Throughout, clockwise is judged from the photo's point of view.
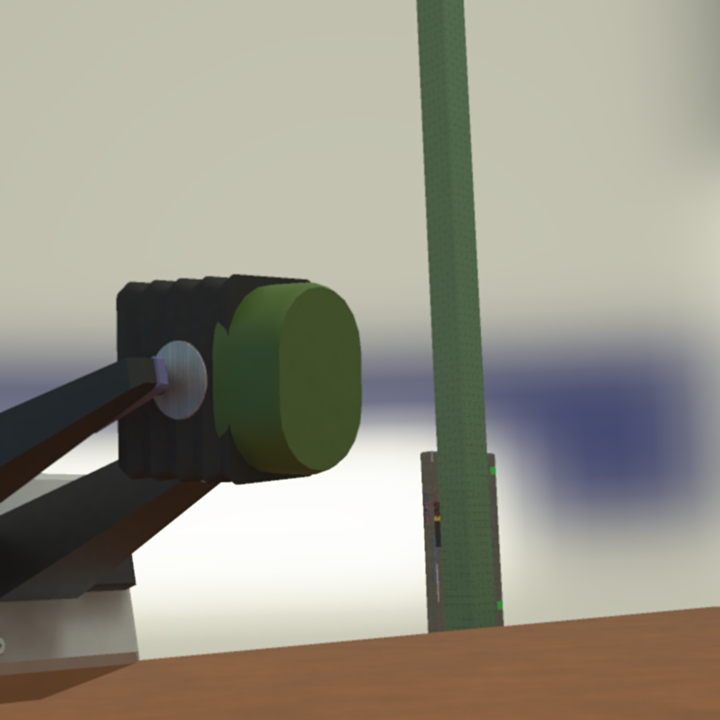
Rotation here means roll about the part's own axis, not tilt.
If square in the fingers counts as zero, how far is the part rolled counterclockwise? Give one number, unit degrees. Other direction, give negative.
+5.0
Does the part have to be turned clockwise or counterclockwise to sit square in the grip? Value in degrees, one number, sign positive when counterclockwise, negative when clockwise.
-5.0
